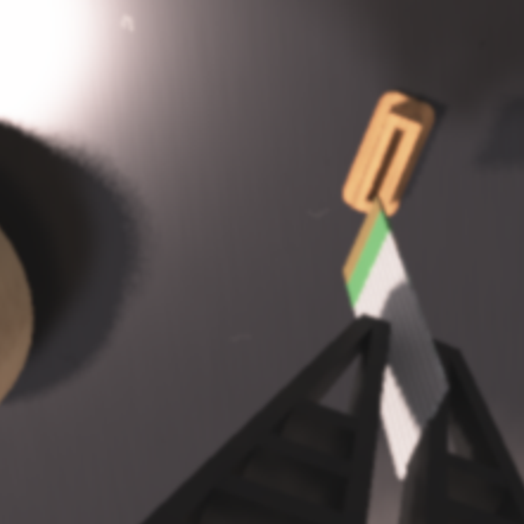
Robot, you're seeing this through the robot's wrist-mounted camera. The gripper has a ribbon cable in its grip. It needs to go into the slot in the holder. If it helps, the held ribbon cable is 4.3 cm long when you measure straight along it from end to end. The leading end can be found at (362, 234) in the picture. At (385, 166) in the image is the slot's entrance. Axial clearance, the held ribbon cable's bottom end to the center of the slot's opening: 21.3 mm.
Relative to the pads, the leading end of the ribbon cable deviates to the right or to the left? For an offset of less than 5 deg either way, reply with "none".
left

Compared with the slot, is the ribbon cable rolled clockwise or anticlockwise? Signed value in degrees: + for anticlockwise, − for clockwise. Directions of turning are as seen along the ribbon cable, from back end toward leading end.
-1

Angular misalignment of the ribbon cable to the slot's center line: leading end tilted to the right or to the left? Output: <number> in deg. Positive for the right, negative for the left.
-16

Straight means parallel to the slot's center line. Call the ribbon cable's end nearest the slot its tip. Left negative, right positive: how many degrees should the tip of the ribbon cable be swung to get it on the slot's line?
16°

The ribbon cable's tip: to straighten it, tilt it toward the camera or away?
Away, by 3°.

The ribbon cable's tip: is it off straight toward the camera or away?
Toward, by 3°.

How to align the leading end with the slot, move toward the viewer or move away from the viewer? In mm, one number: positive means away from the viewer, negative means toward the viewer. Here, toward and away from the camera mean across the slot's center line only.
-3.0

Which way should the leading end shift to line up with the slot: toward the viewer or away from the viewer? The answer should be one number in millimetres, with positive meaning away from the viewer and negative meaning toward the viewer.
-3.0

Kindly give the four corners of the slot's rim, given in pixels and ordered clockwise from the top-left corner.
(395, 127), (406, 131), (375, 204), (365, 200)

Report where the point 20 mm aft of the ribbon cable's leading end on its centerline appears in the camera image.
(386, 312)

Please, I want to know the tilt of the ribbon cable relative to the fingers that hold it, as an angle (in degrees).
17 deg

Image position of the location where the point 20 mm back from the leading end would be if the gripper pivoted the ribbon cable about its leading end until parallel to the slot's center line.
(345, 299)

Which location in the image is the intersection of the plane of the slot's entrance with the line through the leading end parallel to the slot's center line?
(375, 180)
